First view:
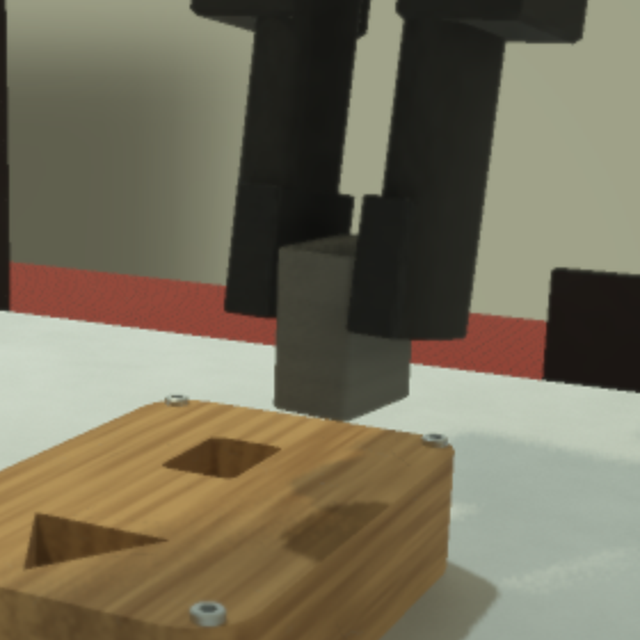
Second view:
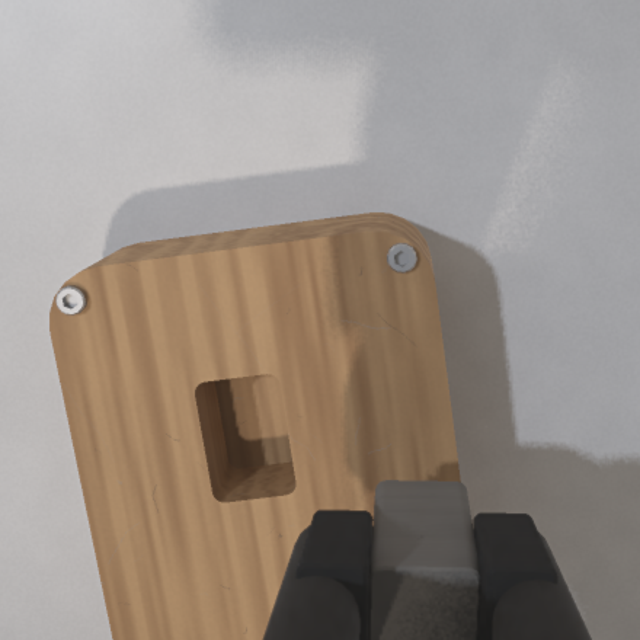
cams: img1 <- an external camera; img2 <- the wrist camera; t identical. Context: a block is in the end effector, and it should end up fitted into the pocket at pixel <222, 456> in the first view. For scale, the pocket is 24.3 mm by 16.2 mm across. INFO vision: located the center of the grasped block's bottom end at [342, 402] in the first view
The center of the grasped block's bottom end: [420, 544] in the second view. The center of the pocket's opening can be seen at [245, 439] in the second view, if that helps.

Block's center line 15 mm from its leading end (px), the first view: [346, 319]
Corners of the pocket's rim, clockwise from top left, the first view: [157, 466], [214, 436], [284, 447], [231, 479]
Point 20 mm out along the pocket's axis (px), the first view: [224, 359]
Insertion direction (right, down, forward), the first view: [-0.02, 0.97, 0.25]
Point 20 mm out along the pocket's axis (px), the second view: [224, 485]
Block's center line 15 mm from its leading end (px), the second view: [421, 594]
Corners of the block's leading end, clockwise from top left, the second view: [377, 481], [465, 482], [461, 607], [376, 605]
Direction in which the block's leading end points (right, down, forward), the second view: [0.00, -0.17, 0.99]
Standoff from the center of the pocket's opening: 19.3 mm
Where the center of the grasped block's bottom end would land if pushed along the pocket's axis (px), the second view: [418, 494]
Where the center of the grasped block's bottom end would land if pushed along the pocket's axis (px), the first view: [337, 505]

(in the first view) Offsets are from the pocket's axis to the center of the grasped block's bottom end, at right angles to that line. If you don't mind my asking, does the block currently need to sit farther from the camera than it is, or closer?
farther

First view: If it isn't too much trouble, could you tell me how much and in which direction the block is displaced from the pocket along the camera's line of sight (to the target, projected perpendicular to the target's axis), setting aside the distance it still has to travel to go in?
26.5 mm toward the camera

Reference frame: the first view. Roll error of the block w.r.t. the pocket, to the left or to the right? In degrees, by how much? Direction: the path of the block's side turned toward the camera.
9 deg left

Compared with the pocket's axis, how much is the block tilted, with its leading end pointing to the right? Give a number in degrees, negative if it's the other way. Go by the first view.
0
